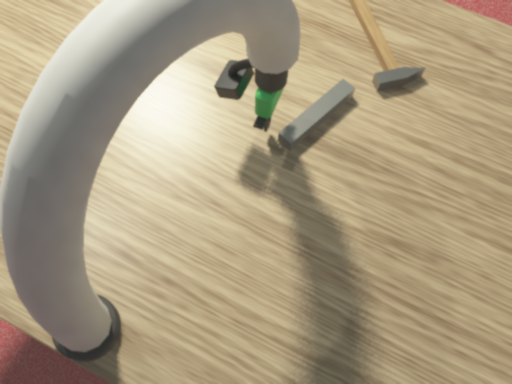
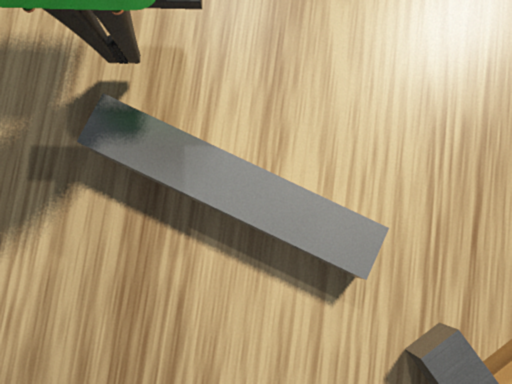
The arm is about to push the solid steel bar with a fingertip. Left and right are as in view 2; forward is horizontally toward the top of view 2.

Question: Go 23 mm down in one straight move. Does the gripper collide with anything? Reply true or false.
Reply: true
